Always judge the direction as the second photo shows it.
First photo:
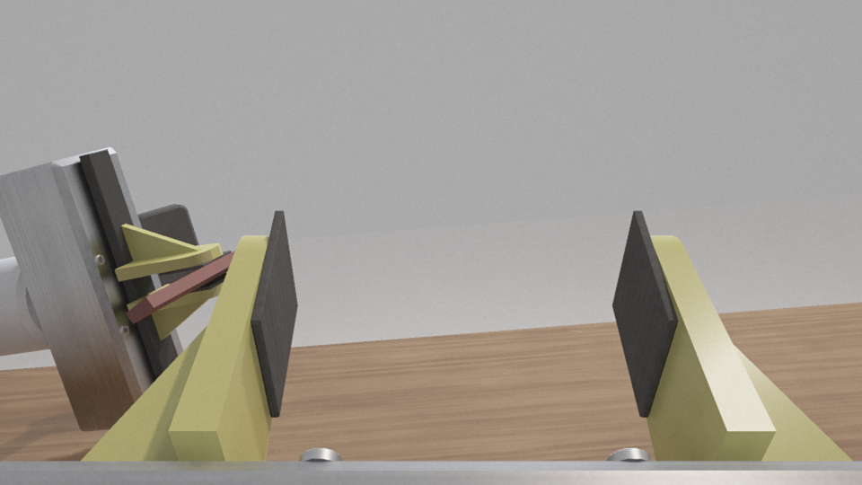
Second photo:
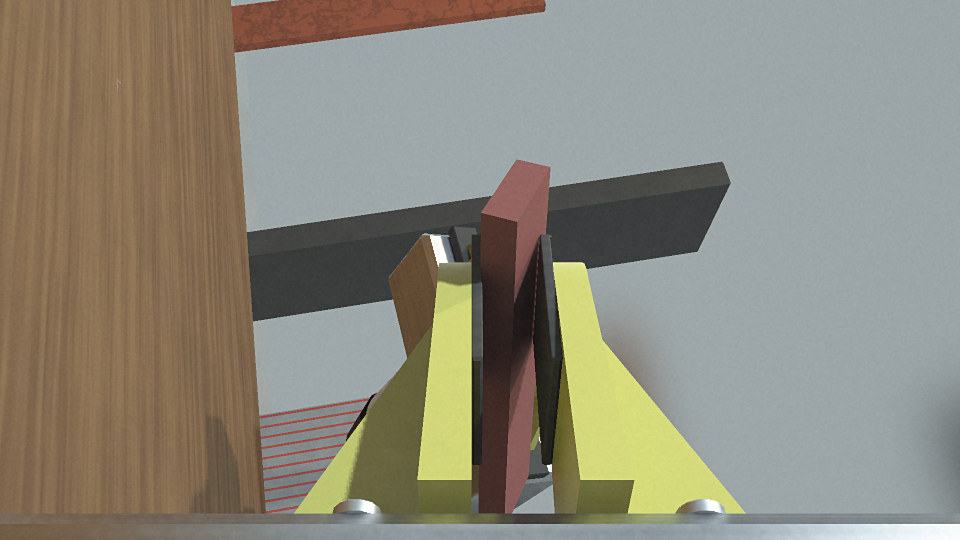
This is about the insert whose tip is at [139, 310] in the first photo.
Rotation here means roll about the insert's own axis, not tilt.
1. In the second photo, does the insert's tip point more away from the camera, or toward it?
away
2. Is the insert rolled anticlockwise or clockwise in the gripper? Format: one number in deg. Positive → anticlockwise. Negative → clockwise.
-22.4
